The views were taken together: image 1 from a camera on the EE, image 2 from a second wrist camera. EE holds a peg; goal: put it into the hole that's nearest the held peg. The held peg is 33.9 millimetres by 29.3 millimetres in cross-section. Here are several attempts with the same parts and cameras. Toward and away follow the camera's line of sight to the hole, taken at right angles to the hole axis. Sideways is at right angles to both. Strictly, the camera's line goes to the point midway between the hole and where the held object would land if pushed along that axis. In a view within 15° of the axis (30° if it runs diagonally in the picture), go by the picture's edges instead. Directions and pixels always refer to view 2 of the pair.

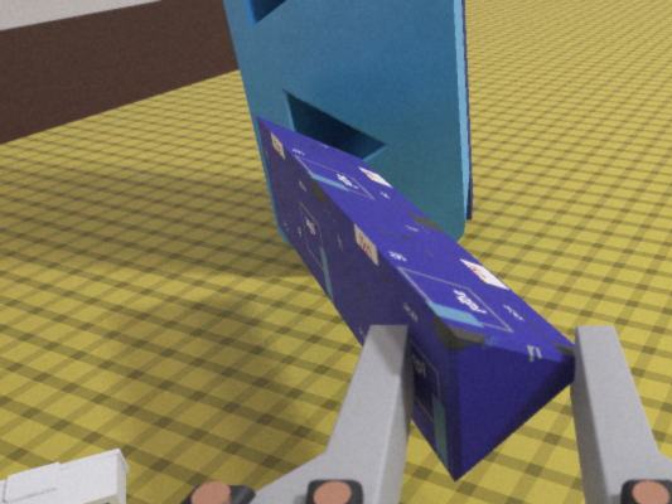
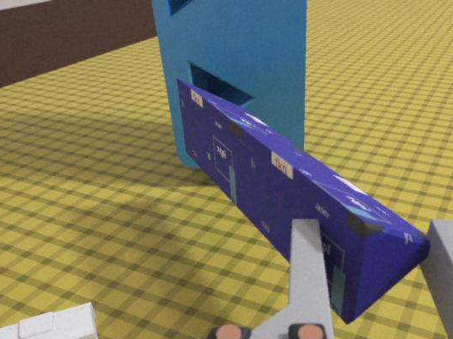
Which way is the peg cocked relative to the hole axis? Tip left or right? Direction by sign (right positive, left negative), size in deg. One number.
-26
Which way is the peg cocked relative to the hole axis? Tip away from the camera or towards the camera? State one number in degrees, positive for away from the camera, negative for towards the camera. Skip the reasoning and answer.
13
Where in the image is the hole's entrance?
[214, 99]
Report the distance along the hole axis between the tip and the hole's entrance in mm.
25 mm

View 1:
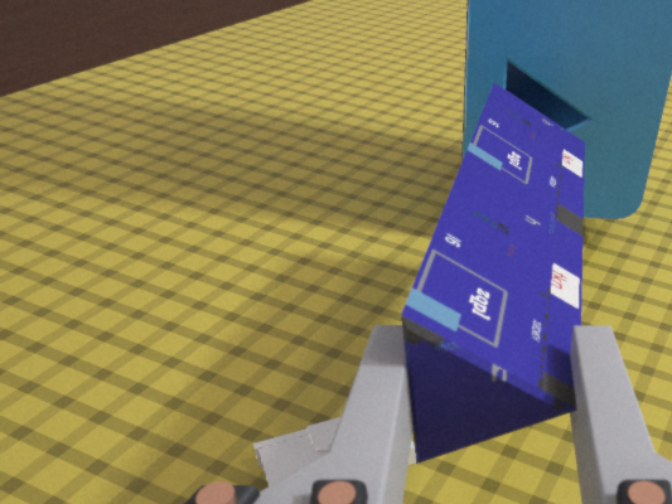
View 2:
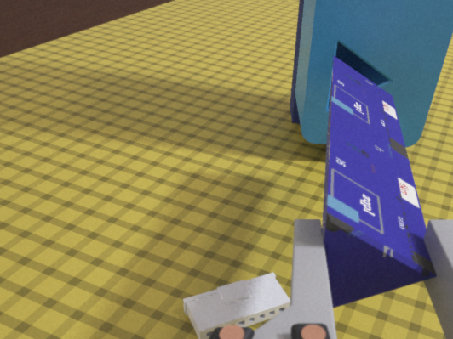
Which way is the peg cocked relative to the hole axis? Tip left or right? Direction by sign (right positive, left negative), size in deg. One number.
6
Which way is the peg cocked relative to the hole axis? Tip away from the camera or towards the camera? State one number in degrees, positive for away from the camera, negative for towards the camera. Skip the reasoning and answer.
6
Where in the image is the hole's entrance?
[351, 78]
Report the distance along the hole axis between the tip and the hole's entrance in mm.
24 mm

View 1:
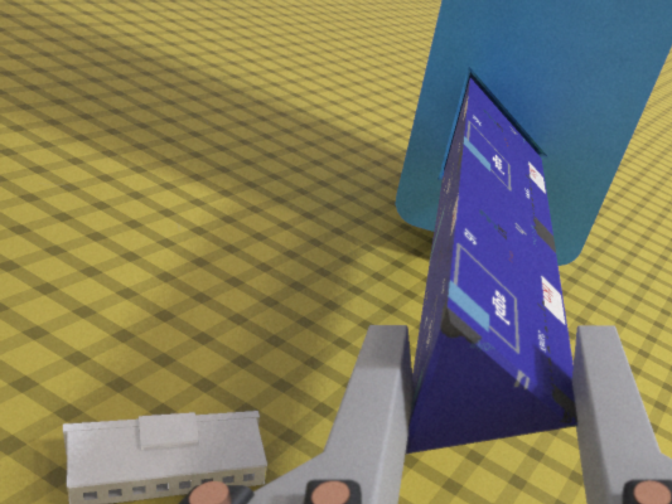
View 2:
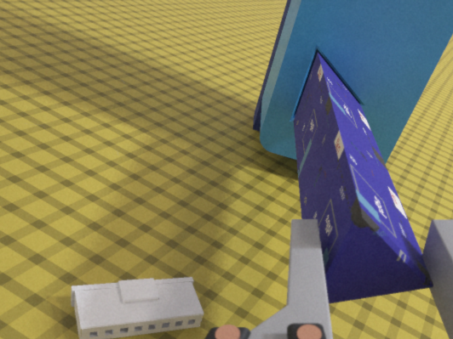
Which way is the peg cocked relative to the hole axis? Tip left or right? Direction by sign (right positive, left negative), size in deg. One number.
0
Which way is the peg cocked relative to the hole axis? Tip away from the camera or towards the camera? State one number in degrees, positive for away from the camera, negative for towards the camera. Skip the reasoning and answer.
0
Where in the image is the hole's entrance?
[323, 92]
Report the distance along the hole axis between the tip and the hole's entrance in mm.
3 mm

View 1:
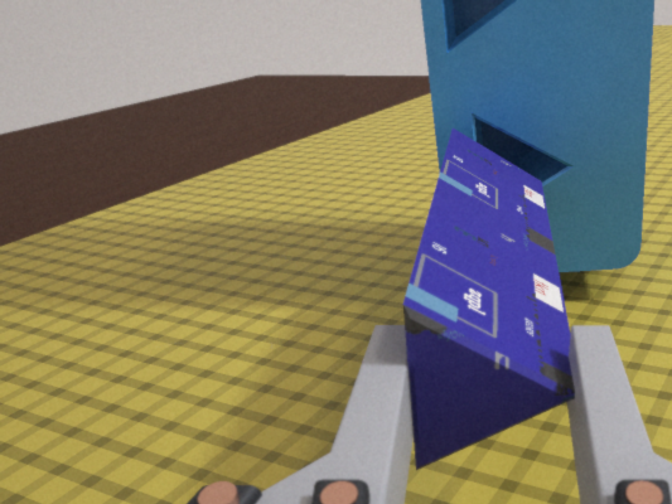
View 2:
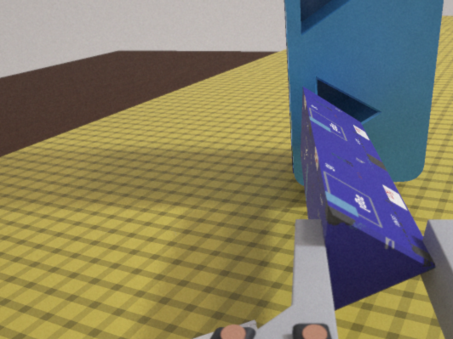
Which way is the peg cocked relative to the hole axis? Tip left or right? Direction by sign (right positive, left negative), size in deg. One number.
0
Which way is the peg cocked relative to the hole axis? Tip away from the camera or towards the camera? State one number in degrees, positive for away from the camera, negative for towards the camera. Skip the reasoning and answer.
0
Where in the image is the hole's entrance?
[338, 114]
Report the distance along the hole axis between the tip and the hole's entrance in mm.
2 mm

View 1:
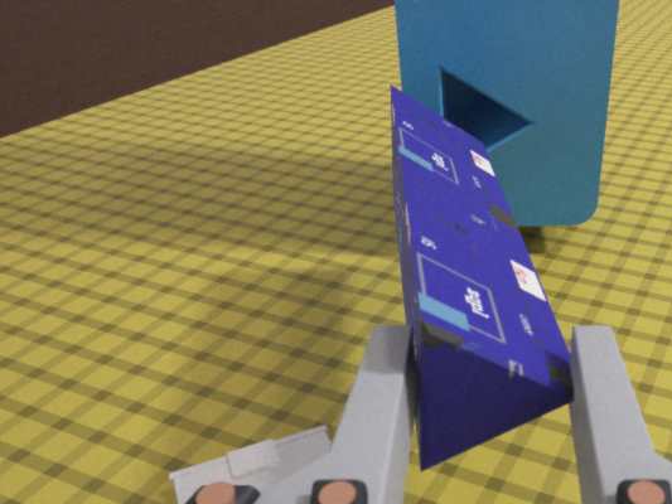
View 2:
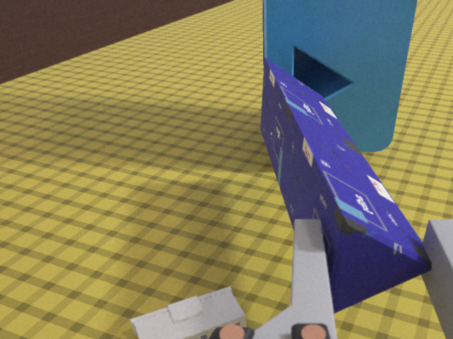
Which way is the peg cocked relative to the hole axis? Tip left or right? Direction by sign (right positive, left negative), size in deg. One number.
-6
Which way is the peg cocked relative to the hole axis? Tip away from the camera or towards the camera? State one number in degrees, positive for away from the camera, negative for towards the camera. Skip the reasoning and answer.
-2
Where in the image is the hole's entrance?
[313, 83]
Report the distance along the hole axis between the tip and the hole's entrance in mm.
16 mm
